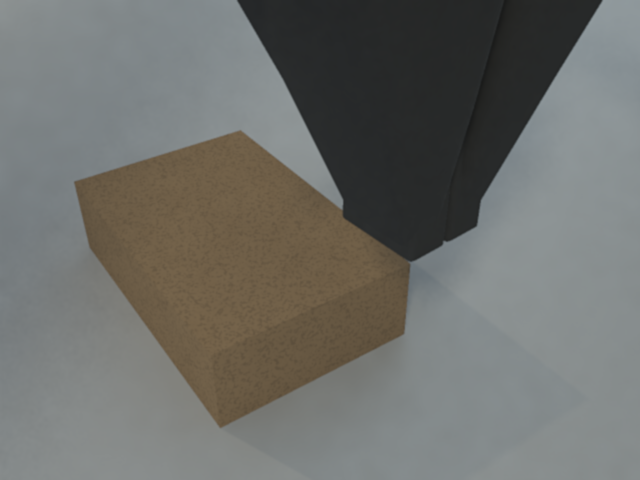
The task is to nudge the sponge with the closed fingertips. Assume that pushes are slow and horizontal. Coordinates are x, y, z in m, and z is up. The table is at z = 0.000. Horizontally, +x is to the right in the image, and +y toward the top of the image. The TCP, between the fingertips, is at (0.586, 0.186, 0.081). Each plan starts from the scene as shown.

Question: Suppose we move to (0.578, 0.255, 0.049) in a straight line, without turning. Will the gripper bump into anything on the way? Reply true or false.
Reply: false

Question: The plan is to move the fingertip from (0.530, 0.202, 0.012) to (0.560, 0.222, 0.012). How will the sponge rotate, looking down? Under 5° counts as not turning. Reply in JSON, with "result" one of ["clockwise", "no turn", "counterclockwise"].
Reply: {"result": "counterclockwise"}

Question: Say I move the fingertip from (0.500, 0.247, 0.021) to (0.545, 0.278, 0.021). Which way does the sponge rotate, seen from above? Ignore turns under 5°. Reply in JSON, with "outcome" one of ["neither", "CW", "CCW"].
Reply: {"outcome": "CW"}

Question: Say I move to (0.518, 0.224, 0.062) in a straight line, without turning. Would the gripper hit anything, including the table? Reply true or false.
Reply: false

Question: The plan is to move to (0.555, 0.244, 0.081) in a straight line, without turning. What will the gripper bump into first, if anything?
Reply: Nothing

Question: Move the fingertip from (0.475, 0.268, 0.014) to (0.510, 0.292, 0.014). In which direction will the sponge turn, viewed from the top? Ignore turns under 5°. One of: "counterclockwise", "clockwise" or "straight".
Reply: clockwise

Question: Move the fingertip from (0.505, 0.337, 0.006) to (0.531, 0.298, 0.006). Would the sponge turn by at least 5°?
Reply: No.

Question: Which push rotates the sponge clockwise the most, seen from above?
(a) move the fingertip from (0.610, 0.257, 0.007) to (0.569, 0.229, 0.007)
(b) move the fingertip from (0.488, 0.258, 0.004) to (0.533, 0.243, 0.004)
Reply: (a)
